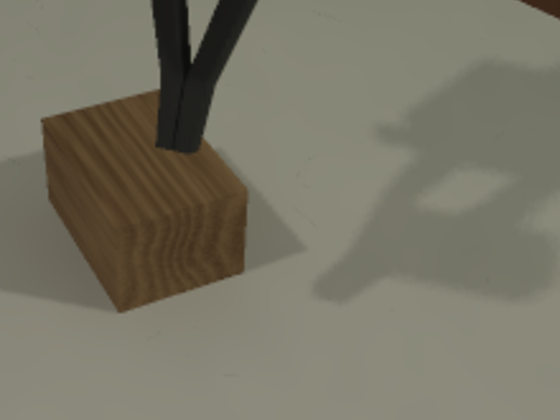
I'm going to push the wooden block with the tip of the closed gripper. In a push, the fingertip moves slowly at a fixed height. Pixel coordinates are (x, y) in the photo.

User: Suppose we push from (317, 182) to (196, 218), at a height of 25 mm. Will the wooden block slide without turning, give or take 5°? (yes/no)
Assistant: no
